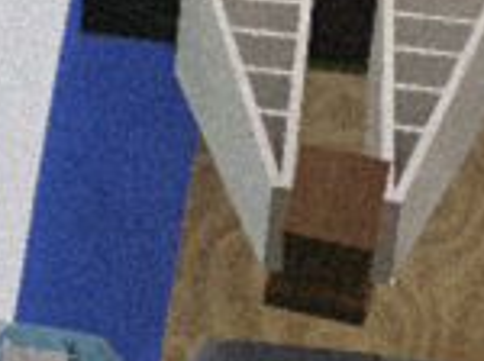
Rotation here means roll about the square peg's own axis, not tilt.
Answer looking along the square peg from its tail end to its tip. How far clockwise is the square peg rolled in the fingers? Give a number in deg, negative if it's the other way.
-6
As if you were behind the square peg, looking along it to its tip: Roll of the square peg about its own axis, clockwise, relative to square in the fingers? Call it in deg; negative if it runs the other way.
-6
